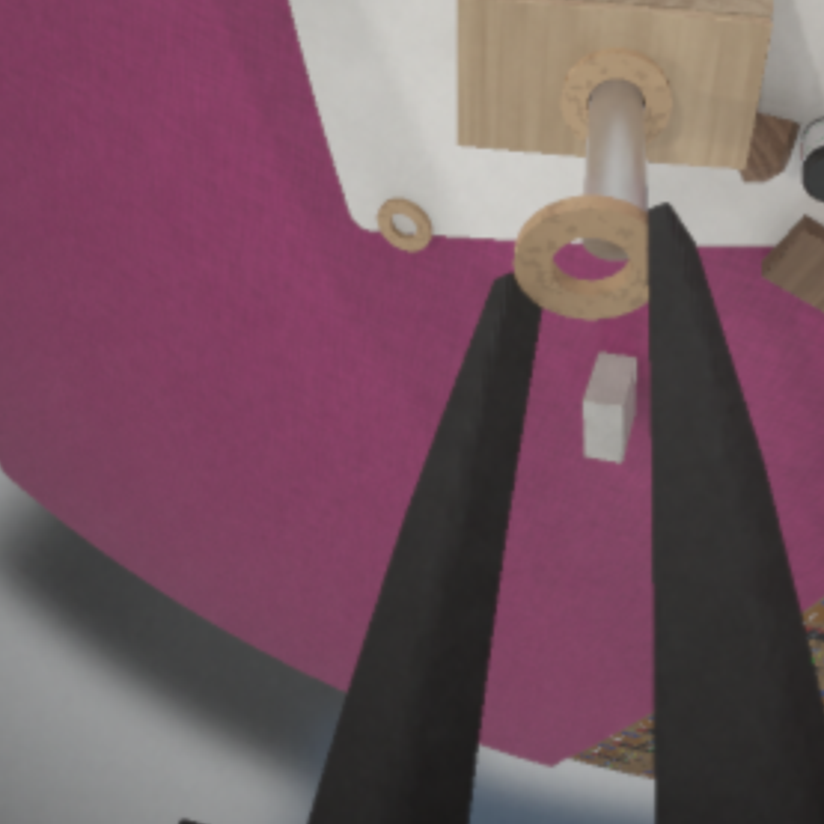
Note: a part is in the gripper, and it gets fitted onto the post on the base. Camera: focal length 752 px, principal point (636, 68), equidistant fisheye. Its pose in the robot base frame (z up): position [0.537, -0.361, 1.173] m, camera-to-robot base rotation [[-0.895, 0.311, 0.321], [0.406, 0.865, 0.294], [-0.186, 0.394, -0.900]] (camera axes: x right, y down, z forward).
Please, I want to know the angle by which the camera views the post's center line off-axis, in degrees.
37.5

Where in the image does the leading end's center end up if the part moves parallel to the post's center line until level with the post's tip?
(591, 234)

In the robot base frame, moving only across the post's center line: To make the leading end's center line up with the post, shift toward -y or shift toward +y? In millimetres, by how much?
1.8 mm +y

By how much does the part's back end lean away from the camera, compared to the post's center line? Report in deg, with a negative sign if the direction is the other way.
+3.9

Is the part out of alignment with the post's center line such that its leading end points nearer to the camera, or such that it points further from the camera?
nearer

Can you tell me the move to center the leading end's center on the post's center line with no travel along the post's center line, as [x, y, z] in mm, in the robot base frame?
[-4.2, 1.8, -1.0]

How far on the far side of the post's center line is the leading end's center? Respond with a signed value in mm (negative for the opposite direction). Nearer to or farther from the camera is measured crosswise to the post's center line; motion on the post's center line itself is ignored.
+0.3

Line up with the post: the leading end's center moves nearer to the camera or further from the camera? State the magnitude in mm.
0.3 mm nearer

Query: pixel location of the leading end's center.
(590, 252)

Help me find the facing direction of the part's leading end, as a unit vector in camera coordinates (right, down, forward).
[-0.05, -0.48, 0.87]

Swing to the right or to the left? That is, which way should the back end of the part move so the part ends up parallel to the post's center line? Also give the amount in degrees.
2.2° left

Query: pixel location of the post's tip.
(615, 233)

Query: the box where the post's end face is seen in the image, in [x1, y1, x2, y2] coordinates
[579, 205, 650, 260]

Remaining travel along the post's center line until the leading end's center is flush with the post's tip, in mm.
6.1 mm

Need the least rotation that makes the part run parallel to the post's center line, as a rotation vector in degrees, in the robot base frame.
[4, 0, 1]

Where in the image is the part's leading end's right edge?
(666, 252)
